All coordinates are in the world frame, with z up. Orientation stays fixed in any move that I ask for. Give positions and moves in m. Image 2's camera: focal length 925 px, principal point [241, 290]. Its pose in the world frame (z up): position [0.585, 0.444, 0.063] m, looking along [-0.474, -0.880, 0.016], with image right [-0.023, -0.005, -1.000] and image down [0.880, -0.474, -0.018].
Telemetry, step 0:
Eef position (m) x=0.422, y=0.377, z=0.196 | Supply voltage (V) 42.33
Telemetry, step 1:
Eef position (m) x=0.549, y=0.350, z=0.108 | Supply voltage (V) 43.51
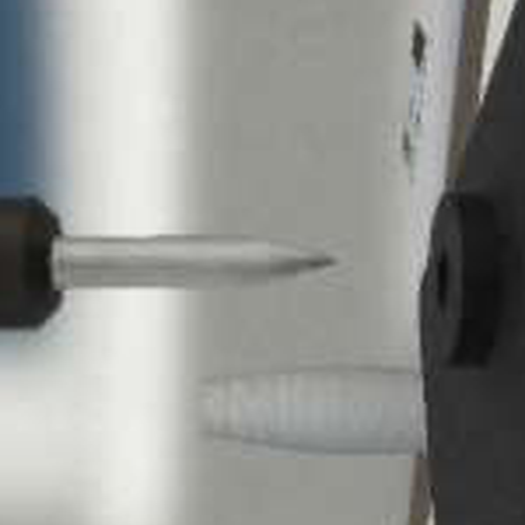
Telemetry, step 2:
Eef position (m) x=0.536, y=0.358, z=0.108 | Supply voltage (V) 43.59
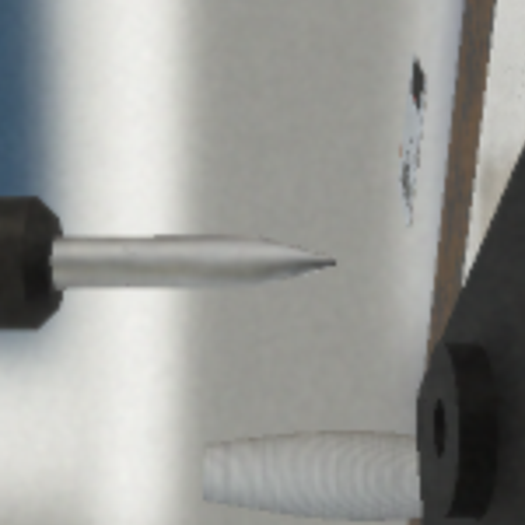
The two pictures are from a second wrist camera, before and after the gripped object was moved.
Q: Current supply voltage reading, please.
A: 43.59 V

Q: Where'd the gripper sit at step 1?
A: x=0.549, y=0.350, z=0.108
